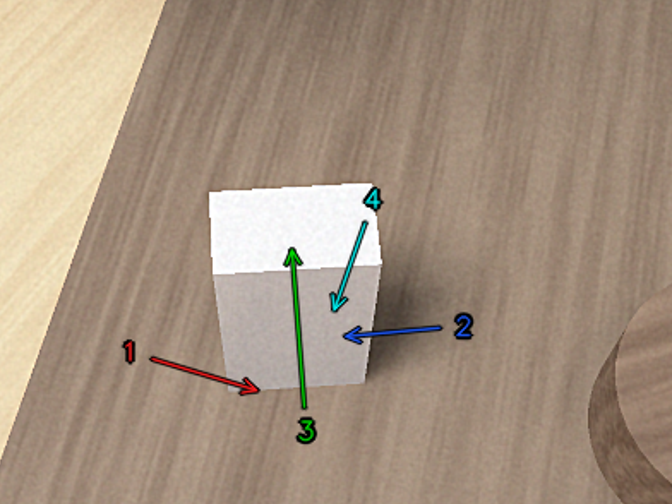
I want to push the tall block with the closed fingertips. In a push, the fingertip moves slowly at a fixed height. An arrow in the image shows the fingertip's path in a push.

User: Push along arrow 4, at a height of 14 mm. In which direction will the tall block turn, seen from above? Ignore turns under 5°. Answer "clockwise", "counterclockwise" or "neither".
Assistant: clockwise

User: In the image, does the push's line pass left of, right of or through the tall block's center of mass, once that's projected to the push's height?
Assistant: Right of it

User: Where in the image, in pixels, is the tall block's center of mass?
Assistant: (294, 296)

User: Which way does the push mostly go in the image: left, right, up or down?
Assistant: down
